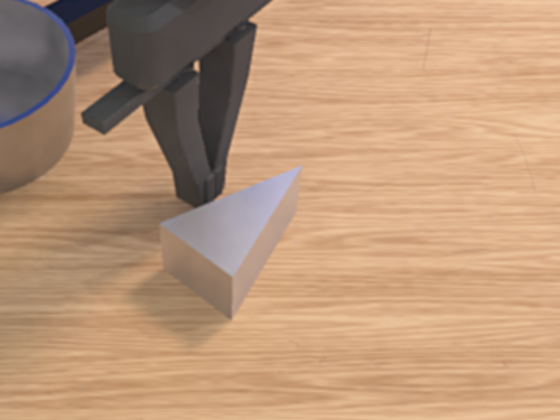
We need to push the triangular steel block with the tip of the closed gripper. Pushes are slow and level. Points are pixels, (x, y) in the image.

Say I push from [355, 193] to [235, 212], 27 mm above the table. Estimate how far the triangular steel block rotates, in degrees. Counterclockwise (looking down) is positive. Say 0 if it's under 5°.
39
